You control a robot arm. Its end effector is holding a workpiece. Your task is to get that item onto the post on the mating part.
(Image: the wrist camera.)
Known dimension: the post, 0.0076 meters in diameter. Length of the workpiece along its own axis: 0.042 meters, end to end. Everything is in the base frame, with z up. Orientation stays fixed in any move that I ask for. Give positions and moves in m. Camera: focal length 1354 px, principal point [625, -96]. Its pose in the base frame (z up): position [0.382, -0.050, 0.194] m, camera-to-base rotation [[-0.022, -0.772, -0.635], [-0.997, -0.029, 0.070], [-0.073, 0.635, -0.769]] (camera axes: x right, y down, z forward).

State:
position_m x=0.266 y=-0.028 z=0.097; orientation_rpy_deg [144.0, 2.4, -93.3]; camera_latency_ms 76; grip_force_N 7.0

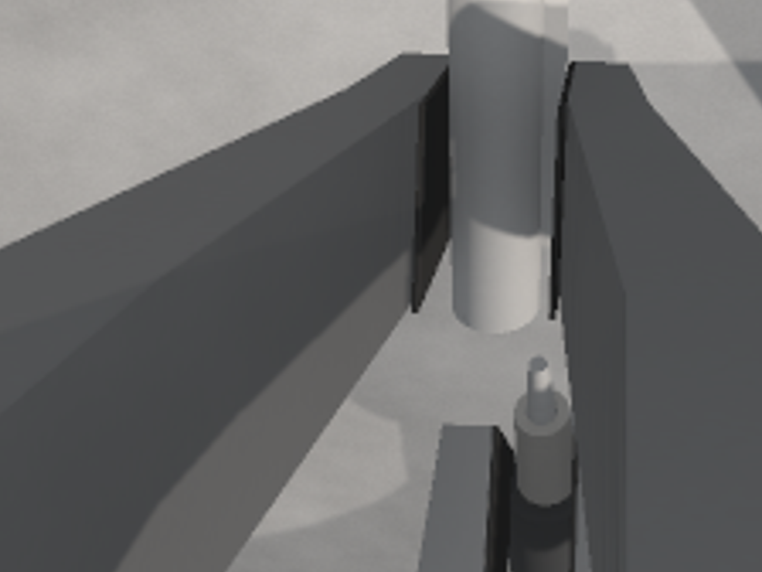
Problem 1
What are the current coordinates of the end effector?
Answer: x=0.266 y=-0.028 z=0.097

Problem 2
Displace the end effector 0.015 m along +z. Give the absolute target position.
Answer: x=0.266 y=-0.028 z=0.112

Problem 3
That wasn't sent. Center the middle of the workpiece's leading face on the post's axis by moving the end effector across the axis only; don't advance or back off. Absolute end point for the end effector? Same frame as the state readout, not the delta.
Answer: x=0.266 y=-0.032 z=0.096
